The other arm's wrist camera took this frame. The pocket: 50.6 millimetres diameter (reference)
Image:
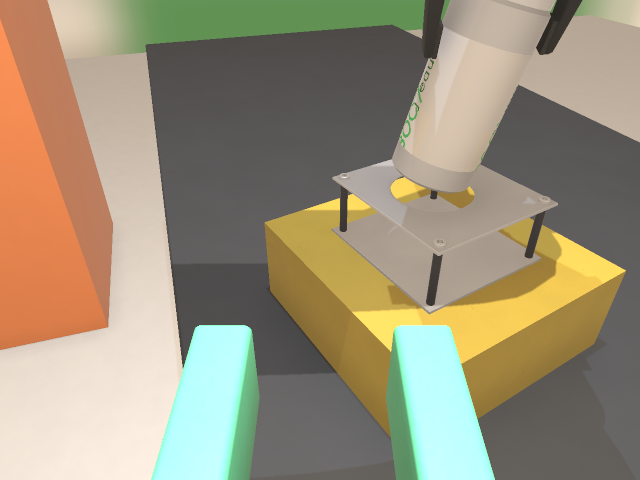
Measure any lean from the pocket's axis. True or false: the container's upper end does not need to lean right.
true
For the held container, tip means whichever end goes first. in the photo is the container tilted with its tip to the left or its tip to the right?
left
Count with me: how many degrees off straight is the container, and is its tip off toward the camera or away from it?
4 degrees, toward the camera.
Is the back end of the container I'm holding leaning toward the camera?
No.
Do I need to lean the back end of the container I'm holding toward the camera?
Yes.
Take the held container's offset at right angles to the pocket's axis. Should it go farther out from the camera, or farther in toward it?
Farther out from the camera, 4 mm.
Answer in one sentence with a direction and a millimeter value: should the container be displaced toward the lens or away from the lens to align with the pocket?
It should be displaced 4 mm away from the lens.
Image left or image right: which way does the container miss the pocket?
Image left
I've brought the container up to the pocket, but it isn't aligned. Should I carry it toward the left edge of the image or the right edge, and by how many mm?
The right edge, 3 mm
